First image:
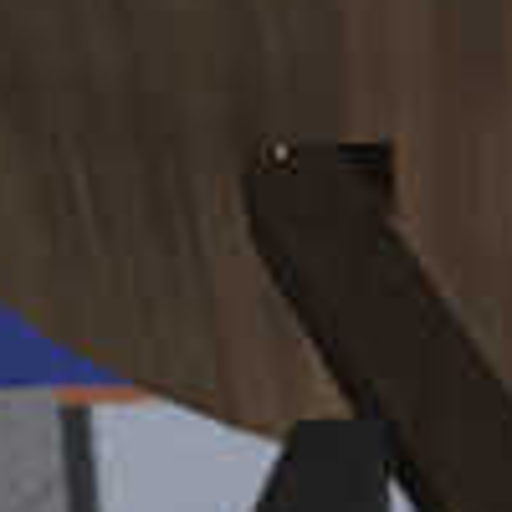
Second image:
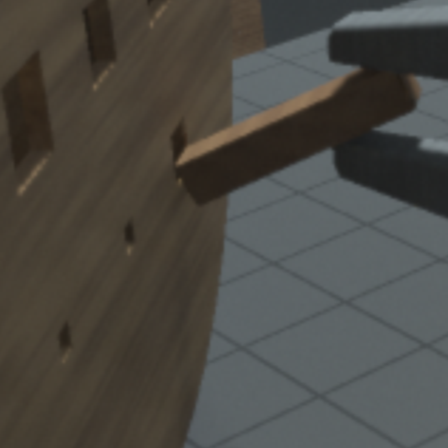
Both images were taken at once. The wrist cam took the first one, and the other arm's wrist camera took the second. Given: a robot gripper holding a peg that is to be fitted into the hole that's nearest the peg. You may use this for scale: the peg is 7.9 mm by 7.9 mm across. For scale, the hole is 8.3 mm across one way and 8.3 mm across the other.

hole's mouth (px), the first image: x=341, y=184
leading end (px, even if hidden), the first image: x=289, y=186
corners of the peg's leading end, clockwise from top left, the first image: x=243, y=169, x=325, y=140, x=333, y=202, x=253, y=231
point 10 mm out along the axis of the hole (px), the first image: x=343, y=276
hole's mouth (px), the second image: x=180, y=151
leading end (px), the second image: x=190, y=177
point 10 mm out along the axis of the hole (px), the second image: x=239, y=150
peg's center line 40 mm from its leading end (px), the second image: x=402, y=82
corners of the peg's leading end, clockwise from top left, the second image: x=185, y=151, x=205, y=186, x=195, y=204, x=174, y=168
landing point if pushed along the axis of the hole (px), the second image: x=181, y=177
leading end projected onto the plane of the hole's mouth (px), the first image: x=289, y=172
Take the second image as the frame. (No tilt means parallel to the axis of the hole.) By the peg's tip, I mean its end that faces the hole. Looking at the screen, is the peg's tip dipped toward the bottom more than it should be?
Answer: Yes
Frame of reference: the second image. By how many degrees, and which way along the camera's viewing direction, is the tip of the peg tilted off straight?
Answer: 10° away from the camera
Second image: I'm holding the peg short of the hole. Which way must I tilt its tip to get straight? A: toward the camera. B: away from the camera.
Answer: A
